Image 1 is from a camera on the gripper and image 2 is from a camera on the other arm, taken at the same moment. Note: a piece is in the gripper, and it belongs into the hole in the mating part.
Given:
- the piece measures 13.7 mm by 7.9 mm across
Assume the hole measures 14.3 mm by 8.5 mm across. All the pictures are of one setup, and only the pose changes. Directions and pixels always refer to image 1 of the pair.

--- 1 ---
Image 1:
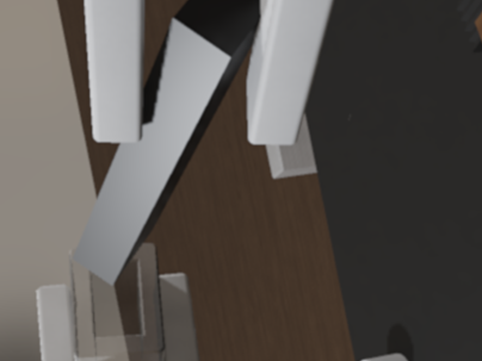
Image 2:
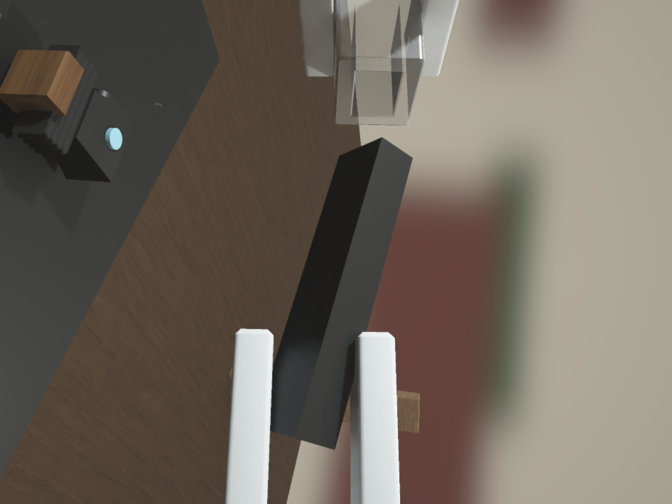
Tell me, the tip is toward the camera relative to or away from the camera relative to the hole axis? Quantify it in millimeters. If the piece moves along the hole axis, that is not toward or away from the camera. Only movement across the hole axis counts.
Away, 5 mm

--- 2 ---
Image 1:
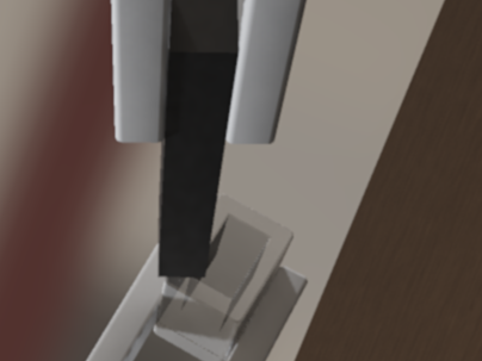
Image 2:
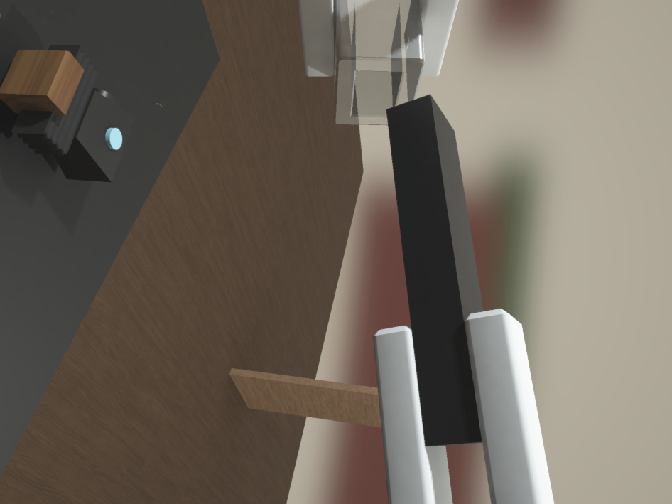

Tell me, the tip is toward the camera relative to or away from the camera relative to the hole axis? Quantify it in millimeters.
Toward, 5 mm

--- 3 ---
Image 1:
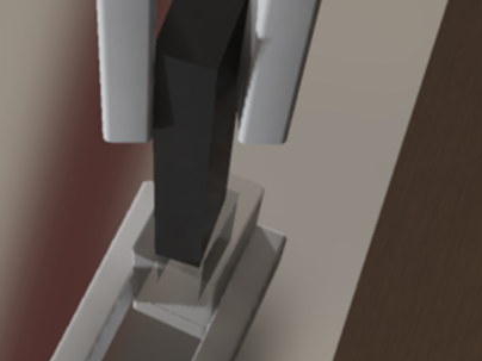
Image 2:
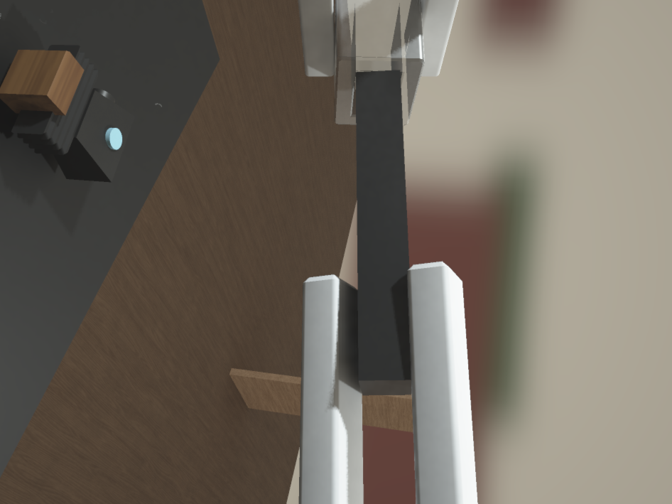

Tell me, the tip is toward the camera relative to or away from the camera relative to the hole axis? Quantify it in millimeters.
Toward, 3 mm

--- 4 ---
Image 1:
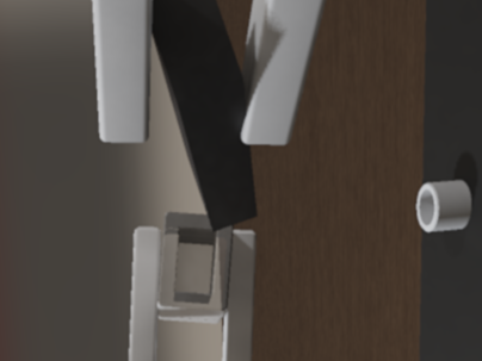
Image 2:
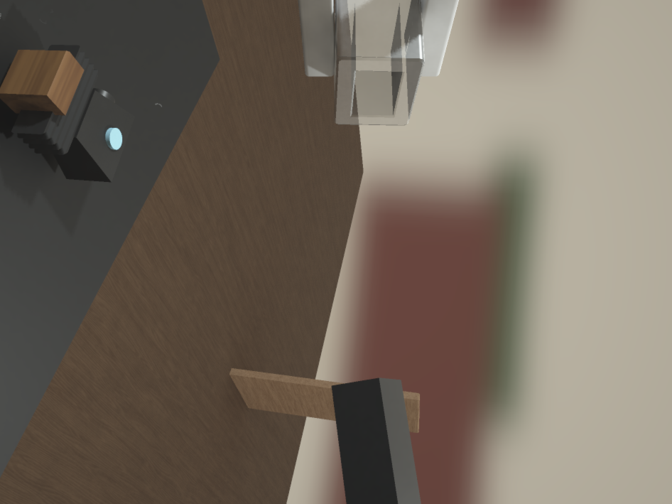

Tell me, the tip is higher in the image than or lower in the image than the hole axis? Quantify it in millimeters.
Higher, 2 mm

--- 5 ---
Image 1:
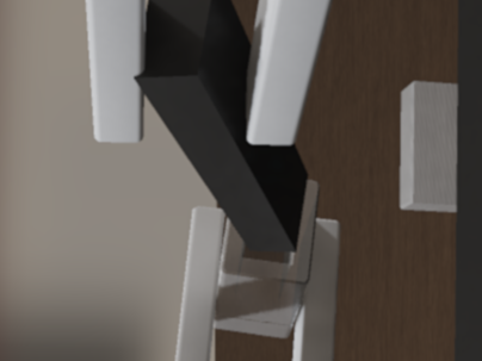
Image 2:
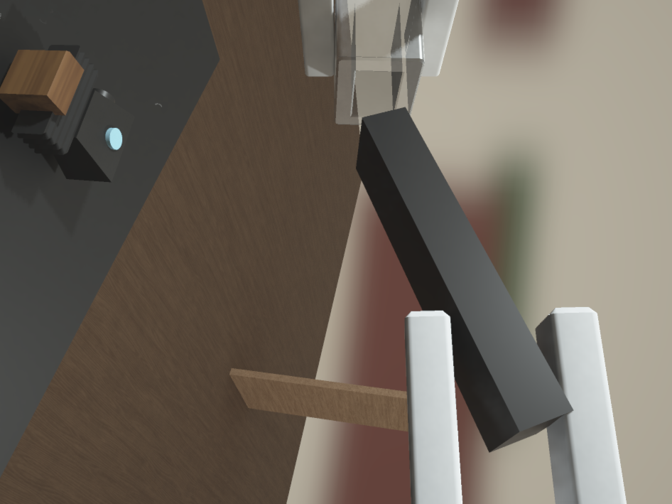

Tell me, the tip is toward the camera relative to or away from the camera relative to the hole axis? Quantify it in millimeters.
Toward, 5 mm

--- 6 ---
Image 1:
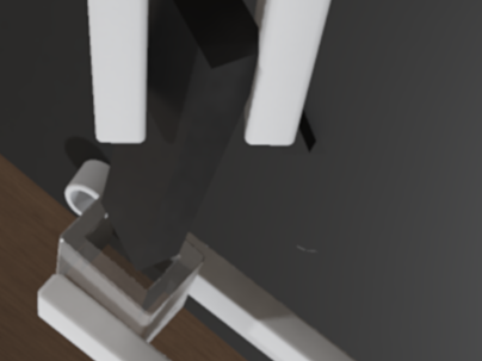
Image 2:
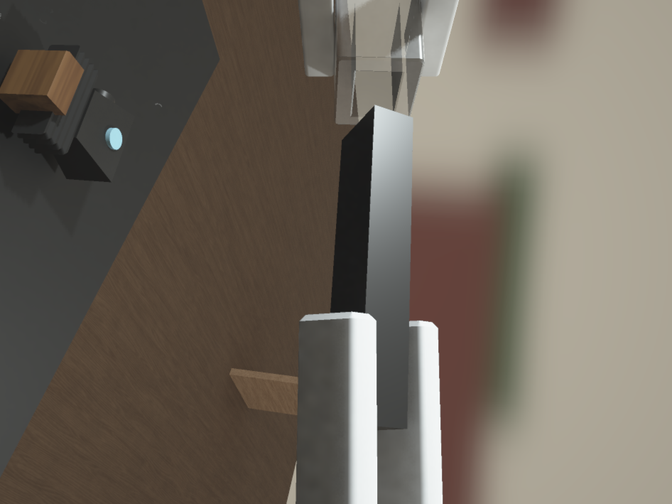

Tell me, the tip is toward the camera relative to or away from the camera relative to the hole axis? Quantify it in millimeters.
0 mm
